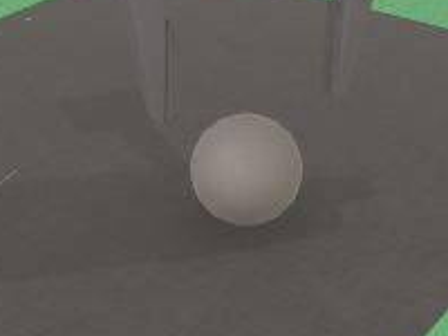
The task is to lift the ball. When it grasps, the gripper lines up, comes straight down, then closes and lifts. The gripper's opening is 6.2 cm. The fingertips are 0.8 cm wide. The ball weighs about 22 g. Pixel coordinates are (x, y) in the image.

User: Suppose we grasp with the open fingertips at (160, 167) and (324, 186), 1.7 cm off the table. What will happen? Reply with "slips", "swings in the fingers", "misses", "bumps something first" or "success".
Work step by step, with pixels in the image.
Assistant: Way in: clear.
The fingers overlap it by 2.4 cm from their tips.
Width at the pads: 4.0 cm
Once gripped, the pads press on it head-on.
Weight: about 22 g
Center of mass: (246, 169), 0.1 cm horizontally from the middle of where it's gripped
The pads can hold that.
Answer: success
